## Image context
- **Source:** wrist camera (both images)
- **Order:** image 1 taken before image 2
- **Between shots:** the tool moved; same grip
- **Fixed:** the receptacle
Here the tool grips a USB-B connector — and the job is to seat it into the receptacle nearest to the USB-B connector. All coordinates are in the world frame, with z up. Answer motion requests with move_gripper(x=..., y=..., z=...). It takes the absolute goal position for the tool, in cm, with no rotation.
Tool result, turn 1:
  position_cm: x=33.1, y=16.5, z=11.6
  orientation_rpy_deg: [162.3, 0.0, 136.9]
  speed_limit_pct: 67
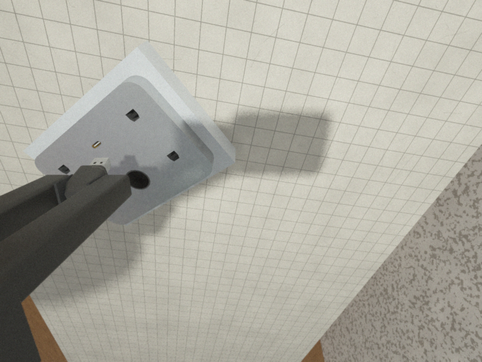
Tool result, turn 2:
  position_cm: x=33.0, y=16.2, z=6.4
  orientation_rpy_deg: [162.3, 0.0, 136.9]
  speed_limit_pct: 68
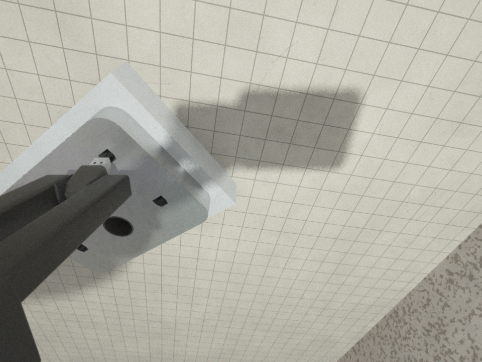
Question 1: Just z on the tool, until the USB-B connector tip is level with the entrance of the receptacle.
move_gripper(x=33.0, y=16.2, z=6.1)
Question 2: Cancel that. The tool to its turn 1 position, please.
move_gripper(x=33.1, y=16.5, z=11.6)
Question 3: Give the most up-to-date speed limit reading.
68%
